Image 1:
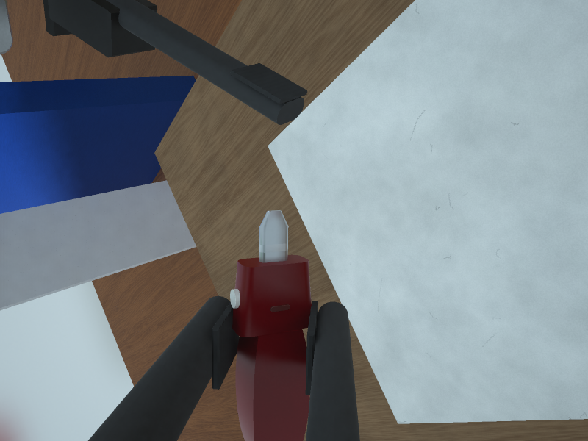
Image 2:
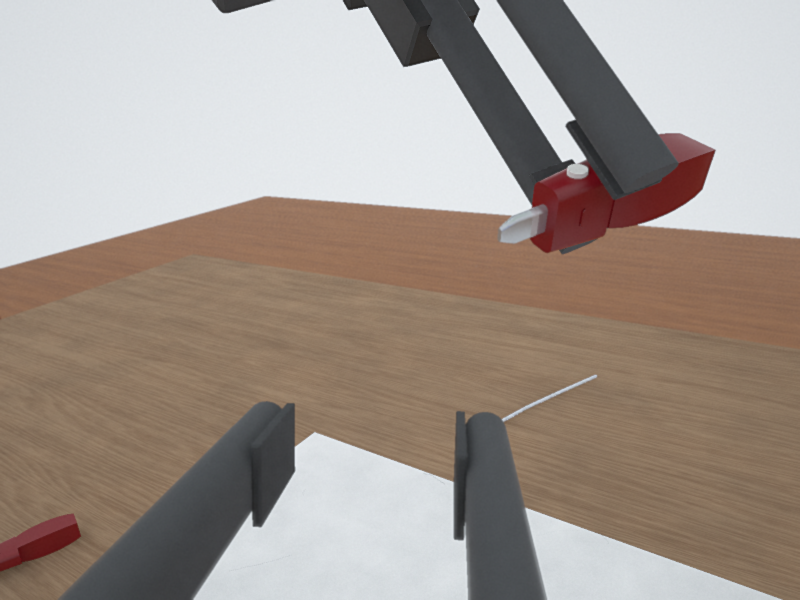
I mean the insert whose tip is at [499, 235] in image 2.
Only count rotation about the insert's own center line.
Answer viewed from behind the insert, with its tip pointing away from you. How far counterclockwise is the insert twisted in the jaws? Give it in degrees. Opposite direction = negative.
-29.4
